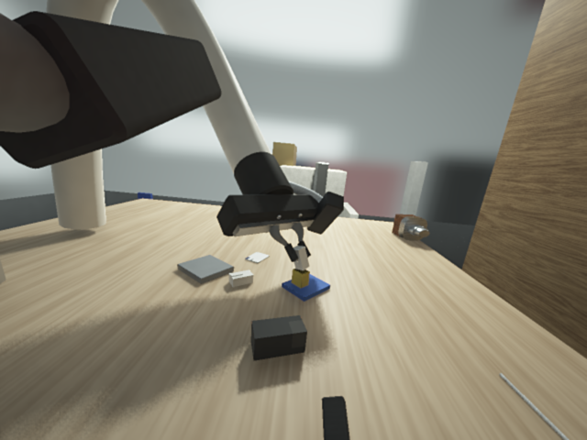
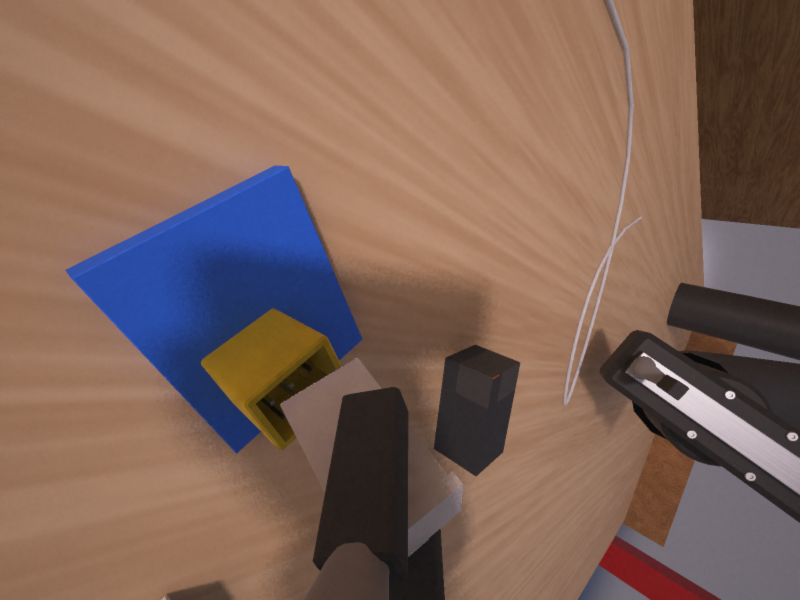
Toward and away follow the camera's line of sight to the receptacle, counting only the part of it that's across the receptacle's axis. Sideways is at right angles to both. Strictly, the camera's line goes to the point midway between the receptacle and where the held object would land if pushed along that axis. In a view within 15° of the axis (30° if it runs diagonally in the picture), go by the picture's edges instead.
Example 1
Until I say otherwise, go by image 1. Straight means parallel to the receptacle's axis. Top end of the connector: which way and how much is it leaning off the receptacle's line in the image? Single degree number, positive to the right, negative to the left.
-19°
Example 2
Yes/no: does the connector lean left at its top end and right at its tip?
yes
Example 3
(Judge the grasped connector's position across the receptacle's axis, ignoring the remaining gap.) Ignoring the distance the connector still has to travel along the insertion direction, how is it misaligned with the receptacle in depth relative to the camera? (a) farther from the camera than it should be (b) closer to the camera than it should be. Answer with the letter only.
b
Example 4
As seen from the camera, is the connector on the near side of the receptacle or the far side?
near
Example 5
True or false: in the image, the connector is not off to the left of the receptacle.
True
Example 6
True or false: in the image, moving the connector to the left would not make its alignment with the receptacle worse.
True
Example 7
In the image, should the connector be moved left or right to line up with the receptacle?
Left
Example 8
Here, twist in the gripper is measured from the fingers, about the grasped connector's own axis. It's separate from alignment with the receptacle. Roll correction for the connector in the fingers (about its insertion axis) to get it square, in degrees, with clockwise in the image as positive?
-2°
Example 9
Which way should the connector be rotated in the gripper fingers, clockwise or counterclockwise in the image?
Counterclockwise
